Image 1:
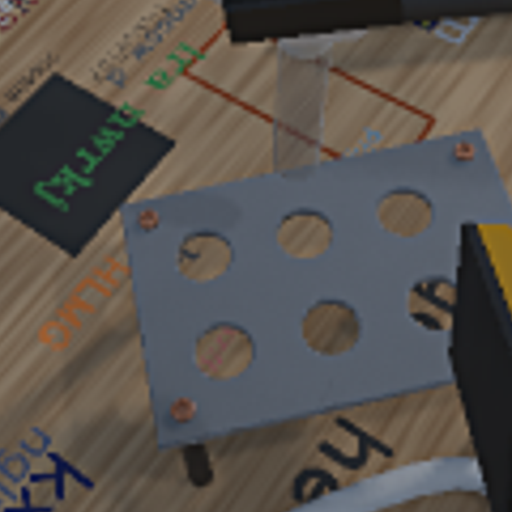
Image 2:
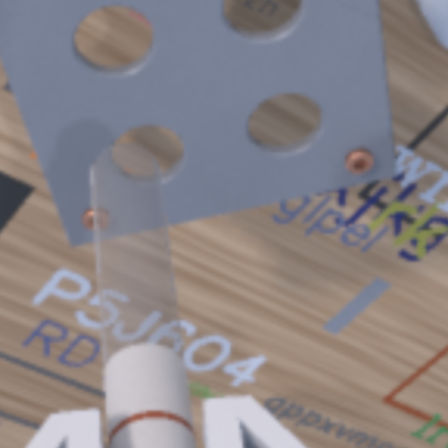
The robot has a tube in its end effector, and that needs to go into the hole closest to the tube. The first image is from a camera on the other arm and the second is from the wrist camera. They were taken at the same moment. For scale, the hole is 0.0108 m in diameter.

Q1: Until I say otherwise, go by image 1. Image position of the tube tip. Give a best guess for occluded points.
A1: (295, 162)

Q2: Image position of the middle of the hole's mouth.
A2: (304, 233)

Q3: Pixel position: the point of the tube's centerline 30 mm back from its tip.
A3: (303, 62)

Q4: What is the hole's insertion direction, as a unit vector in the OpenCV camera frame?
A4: [0.08, 0.66, 0.75]

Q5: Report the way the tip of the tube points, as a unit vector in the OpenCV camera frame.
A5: [0.00, 0.66, 0.75]

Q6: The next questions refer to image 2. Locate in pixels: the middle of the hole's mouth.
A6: (114, 42)

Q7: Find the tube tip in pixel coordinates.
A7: (124, 169)

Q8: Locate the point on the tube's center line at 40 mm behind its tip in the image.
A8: (147, 397)

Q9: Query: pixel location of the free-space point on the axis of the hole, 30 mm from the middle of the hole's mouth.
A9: (128, 190)

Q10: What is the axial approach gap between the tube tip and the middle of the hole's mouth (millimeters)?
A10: 25.2 mm

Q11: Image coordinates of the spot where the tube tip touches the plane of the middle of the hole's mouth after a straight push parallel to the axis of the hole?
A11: (113, 47)

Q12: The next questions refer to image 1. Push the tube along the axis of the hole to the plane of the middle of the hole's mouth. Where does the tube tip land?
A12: (300, 232)

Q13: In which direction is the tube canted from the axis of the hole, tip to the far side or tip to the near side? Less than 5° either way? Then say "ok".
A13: ok
